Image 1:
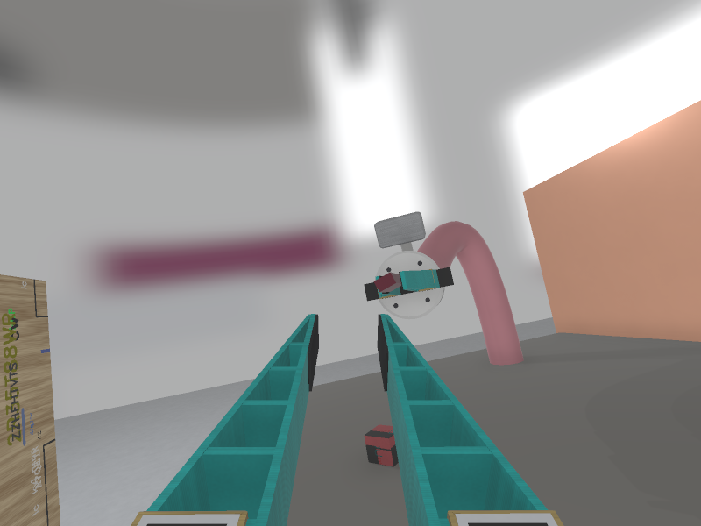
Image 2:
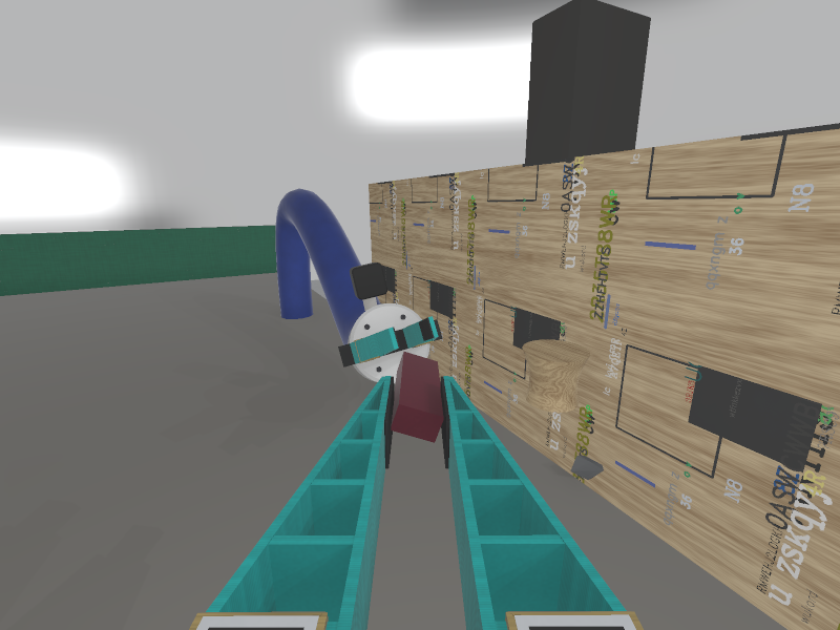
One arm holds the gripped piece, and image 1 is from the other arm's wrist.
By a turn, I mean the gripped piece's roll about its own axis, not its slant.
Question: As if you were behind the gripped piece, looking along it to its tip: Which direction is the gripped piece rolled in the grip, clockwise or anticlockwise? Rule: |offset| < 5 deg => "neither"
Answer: Clockwise

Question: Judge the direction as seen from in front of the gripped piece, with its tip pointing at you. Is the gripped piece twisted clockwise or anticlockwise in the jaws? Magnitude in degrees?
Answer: 18 deg anticlockwise

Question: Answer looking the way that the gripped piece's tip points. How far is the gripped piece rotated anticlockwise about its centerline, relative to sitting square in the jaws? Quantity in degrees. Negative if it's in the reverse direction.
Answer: -18
